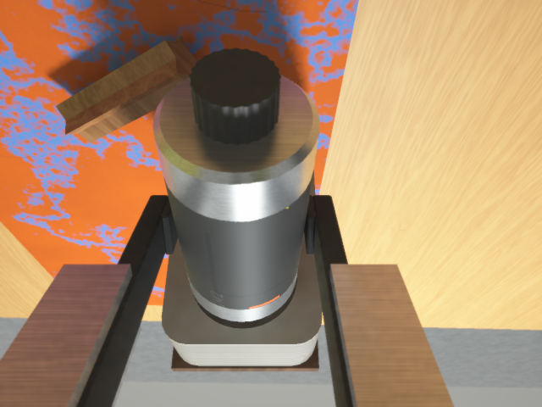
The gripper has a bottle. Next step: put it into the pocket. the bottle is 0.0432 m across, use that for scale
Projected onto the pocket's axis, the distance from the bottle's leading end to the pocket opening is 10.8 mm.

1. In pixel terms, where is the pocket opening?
[244, 276]
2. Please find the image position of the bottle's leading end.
[243, 272]
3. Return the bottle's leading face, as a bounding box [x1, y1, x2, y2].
[194, 231, 291, 318]
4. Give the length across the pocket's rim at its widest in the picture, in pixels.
106 px
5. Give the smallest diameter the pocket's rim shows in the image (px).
98 px
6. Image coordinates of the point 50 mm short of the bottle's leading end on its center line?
[240, 198]
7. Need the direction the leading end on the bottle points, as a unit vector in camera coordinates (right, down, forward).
[-0.03, 0.59, 0.81]
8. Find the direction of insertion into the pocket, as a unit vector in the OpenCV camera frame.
[0.00, 0.52, 0.85]
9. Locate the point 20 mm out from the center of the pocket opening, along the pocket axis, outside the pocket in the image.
[241, 255]
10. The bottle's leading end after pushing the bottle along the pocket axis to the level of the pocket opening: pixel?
[244, 282]
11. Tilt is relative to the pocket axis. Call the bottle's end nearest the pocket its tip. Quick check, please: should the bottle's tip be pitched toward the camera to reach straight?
No
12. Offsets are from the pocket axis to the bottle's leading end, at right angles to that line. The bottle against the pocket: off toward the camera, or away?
toward the camera
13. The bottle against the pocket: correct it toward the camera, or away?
away
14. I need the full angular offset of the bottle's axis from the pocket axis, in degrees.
5 degrees
